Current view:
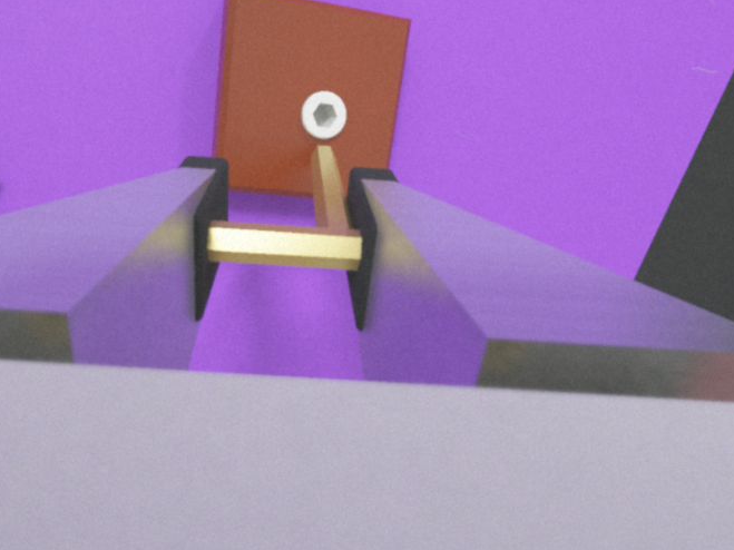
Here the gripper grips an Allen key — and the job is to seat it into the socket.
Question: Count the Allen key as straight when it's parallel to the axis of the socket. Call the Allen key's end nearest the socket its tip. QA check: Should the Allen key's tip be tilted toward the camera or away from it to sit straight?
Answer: The tip should be tilted 14° toward the camera.
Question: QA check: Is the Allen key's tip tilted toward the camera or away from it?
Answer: The tip is tilted 14° away from the camera.
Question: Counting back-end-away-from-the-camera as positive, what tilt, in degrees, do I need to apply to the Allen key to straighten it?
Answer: 14 degrees
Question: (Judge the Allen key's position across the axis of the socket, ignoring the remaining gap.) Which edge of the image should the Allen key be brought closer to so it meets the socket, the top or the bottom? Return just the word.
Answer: top
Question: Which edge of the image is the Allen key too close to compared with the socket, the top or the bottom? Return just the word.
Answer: bottom
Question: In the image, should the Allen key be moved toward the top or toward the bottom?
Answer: Top
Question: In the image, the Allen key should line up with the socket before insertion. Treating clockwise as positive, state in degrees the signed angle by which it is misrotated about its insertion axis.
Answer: -4°
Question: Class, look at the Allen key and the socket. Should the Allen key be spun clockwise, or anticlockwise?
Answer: clockwise
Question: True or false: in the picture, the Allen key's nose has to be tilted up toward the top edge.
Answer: False
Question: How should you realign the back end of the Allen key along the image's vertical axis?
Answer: Tilt it up
